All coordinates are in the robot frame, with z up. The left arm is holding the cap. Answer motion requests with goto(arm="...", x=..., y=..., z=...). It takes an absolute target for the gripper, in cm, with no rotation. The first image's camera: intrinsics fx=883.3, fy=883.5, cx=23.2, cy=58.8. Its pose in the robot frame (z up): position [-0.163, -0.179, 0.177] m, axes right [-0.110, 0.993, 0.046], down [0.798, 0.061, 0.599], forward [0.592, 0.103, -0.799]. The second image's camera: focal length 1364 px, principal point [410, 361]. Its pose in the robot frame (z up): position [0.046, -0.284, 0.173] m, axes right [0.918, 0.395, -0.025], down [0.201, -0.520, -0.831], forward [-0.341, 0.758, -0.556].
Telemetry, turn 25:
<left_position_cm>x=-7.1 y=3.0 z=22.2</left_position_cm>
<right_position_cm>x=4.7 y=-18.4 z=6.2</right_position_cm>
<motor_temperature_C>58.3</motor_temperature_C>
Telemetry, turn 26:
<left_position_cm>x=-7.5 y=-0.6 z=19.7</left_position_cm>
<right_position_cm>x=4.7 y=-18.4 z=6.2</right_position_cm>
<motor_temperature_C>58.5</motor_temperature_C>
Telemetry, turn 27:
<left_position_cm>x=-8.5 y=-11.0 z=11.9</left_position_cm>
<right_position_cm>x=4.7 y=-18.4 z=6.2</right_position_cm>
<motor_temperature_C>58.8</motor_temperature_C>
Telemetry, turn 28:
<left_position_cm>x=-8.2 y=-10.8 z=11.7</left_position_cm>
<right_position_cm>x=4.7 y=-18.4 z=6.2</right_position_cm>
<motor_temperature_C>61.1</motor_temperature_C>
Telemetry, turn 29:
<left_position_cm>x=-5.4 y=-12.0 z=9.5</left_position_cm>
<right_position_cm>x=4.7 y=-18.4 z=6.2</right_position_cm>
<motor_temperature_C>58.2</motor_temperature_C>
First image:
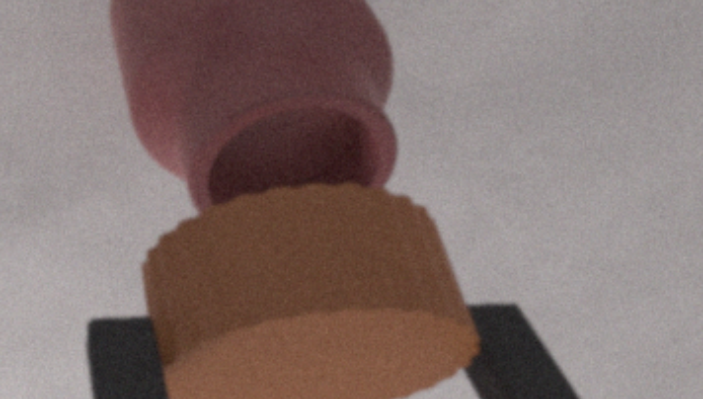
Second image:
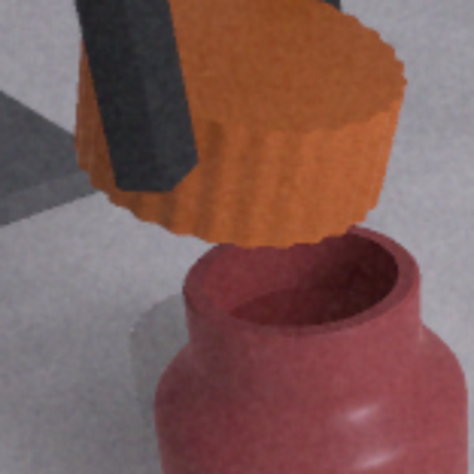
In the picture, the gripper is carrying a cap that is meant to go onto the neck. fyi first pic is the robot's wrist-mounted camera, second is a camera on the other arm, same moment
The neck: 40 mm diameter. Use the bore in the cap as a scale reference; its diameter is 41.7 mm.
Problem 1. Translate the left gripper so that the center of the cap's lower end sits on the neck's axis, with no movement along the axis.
goto(arm="left", x=-4.9, y=-11.0, z=9.5)

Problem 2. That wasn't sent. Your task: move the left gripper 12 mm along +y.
goto(arm="left", x=-5.4, y=-10.8, z=9.5)

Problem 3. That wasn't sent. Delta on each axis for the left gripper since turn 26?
x=2.1 y=-11.4 z=-10.2
